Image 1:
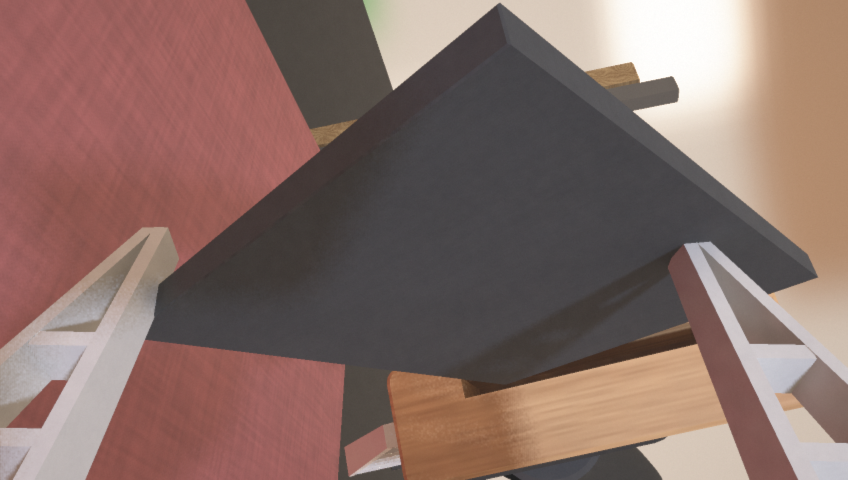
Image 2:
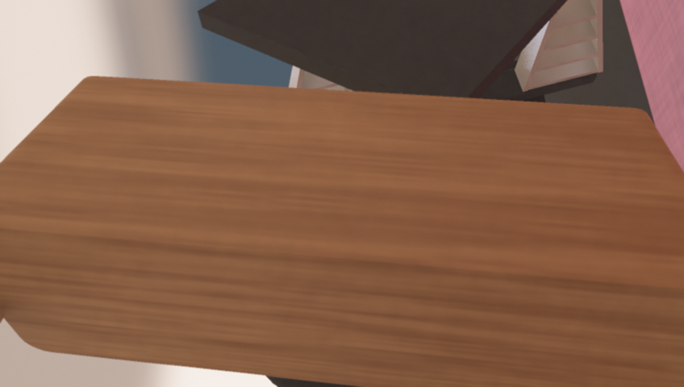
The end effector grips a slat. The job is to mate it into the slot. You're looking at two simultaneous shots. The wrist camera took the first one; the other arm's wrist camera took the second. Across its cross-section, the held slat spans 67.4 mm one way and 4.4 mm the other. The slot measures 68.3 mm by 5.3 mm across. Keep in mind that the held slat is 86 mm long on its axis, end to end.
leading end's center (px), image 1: (633, 329)
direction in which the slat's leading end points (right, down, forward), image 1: [0.70, 0.23, 0.68]
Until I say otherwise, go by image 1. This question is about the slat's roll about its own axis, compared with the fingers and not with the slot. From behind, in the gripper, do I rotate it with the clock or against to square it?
with
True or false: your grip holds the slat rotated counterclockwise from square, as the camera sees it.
True
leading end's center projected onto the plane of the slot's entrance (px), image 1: (624, 346)
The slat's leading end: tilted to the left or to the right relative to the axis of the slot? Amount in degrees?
right, 32°
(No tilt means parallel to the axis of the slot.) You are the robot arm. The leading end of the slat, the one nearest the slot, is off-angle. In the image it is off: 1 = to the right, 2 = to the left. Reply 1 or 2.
1
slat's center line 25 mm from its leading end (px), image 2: (375, 12)
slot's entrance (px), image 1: (601, 354)
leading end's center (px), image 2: (307, 64)
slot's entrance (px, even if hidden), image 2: (319, 129)
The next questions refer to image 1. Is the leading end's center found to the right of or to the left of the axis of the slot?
right
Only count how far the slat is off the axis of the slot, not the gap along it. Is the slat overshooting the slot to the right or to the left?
right
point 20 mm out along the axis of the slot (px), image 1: (606, 341)
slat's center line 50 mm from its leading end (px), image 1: (475, 283)
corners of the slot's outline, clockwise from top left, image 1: (460, 377), (745, 308), (754, 330), (465, 398)
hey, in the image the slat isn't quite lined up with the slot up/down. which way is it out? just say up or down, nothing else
up
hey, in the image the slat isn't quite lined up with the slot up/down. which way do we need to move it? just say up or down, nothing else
down
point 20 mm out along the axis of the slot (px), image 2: (333, 73)
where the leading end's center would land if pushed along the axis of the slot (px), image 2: (287, 123)
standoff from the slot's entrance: 22.0 mm
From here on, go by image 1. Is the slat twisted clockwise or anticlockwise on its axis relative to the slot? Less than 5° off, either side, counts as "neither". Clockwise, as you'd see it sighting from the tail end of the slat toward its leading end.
neither
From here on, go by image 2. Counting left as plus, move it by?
-5.7 mm
